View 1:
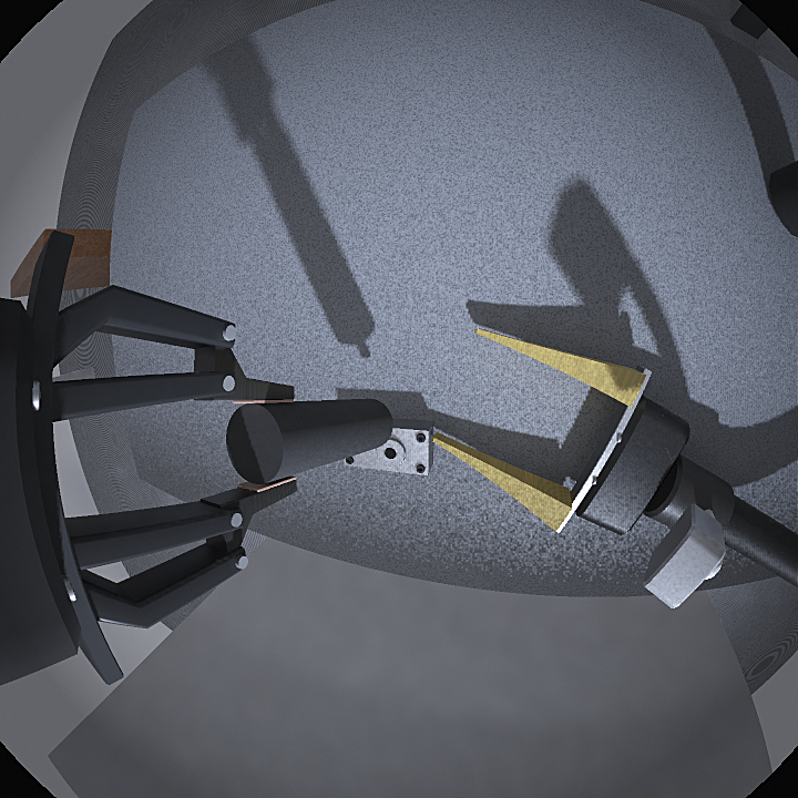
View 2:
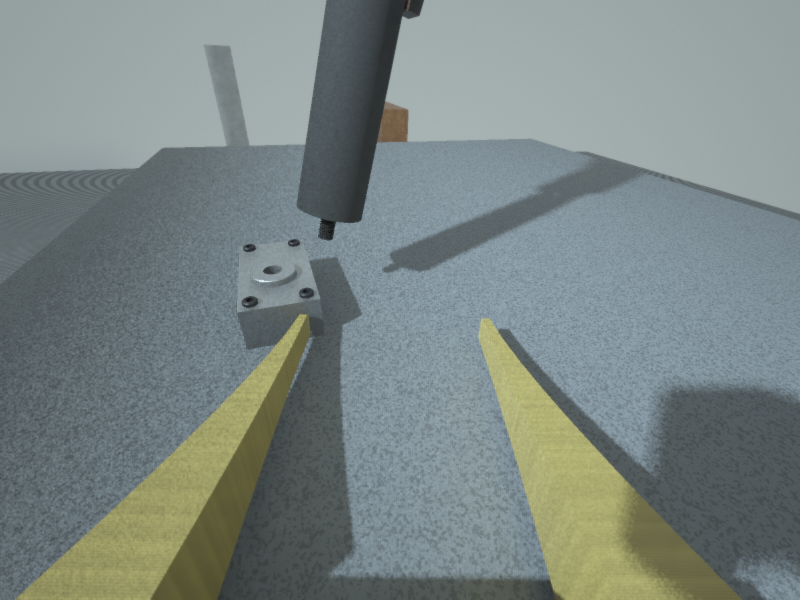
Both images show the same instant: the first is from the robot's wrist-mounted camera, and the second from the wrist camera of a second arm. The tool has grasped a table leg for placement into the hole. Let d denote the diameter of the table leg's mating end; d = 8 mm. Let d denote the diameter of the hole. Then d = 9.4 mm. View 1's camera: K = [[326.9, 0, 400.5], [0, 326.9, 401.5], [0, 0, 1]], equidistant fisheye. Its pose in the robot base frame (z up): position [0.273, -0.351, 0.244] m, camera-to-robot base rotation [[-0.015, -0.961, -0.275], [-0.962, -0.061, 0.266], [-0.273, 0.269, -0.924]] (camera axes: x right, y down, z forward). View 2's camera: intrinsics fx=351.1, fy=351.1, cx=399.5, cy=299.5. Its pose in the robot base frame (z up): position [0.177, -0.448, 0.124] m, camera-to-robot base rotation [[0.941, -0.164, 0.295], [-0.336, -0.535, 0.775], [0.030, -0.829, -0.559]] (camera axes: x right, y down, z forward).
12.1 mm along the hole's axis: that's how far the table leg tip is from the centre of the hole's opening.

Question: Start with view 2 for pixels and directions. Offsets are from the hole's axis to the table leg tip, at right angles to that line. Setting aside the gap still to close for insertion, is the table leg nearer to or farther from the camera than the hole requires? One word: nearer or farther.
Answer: farther

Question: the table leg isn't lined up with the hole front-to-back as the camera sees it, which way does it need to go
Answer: forward, toward the camera

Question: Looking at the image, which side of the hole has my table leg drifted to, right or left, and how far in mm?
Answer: Right, 27.8 mm

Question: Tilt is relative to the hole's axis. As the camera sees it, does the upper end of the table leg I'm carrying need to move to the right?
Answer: No

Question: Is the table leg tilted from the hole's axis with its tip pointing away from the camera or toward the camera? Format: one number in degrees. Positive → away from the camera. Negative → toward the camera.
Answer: -3.5

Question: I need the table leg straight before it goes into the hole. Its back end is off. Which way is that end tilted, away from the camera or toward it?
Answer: Away from the camera.
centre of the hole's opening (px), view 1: (390, 453)
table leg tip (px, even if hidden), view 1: (377, 422)
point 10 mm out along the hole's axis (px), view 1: (386, 459)
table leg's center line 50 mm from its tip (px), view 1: (342, 428)
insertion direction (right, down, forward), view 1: [0.27, -0.27, 0.92]
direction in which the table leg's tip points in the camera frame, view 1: [0.31, -0.01, 0.95]
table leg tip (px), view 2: (325, 237)
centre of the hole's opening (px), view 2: (272, 269)
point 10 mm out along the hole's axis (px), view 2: (269, 251)
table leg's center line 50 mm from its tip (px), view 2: (343, 133)
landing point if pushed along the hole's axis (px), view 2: (327, 258)
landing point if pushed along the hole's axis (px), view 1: (383, 416)

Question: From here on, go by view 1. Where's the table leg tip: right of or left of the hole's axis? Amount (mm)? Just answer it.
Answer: left, 4.8 mm

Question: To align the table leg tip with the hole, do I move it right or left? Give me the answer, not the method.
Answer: right
